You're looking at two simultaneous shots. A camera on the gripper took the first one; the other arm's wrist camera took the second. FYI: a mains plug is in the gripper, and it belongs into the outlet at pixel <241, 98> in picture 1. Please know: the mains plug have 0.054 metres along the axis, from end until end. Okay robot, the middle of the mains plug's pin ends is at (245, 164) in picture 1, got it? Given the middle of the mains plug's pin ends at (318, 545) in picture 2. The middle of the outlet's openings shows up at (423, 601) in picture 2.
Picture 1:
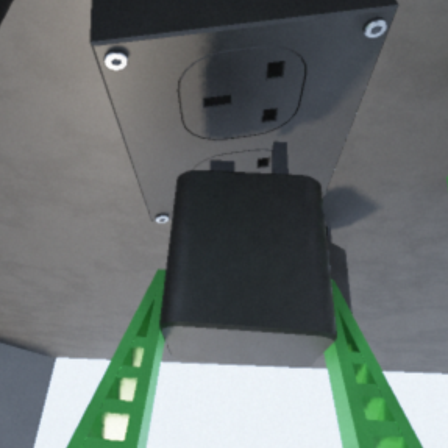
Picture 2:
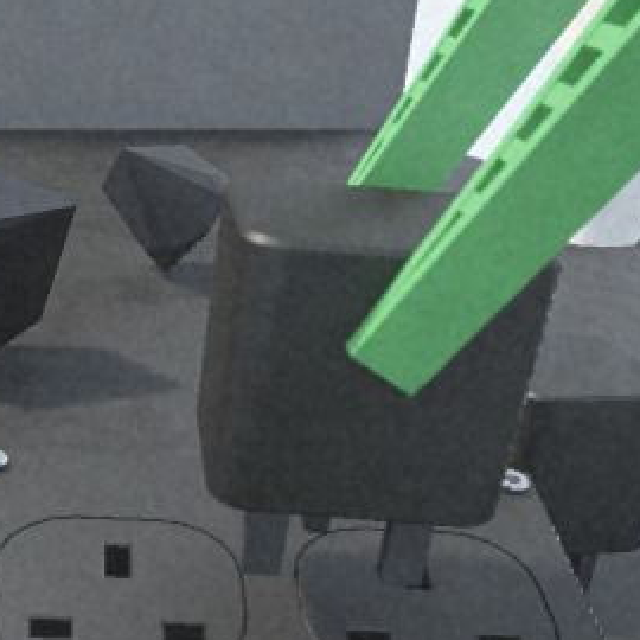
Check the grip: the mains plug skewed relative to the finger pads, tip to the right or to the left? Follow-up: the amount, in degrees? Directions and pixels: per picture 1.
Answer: 0°

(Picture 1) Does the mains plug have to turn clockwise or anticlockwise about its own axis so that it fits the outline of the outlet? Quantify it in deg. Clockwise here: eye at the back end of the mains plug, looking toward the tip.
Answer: Anticlockwise, 1°

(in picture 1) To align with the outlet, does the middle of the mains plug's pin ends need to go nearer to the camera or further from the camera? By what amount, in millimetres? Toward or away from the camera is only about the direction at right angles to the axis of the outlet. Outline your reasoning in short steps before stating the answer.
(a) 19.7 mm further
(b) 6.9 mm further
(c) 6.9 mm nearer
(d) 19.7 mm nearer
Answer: Picture 1: tip at (245, 164), outlet at (241, 98)
Picture 2: tip at (318, 545), outlet at (423, 601)
Let g be the gap along the axis, d the offset away from picture 1's camera, and s the offset to the right in picture 1
s ≈ -3.2 mm
In picture 1 it looks 21.0 mm out along the axis: 0.8 g + 0.61 d + 0.01 s = 21.0
In picture 2 it looks 3.7 mm out along the axis: 0.76 g - 0.34 d - 0.56 s = 3.7
Solving: g = 11.3 mm, d = 19.7 mm
=> d

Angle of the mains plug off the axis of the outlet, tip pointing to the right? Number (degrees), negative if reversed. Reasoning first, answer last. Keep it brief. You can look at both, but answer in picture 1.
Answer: Tip at (245, 164)
50 mm back along its center line: (243, 332)
If it were straight, that would be at (281, 331)
The difference has a component of 36.8 px to the left
At about 3.89 px/mm, that's 36.8 / 3.89 = 9.5 mm
Its back end leans asin(9.5 / 50) = 11° that way, so its tip points to the right
=> 11

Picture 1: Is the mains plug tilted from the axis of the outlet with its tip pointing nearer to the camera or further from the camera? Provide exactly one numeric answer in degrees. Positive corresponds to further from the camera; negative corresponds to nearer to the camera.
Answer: 3

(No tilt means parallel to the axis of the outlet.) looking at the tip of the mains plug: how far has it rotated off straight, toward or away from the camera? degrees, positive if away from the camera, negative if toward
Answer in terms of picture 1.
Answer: +3°

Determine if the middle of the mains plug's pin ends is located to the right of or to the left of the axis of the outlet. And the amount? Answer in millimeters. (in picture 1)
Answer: Left, 3.2 mm

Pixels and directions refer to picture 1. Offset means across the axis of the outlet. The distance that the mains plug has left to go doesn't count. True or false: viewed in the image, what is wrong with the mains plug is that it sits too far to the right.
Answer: False
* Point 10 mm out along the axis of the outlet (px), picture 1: (247, 125)
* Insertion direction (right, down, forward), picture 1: [-0.13, -0.79, 0.60]
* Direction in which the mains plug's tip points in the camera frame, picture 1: [0.07, -0.78, 0.62]
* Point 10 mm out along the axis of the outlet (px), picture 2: (437, 557)
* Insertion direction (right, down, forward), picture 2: [-0.06, 0.77, 0.64]
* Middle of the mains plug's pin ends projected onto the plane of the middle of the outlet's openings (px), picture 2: (307, 595)
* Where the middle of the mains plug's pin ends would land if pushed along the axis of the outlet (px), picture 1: (239, 134)
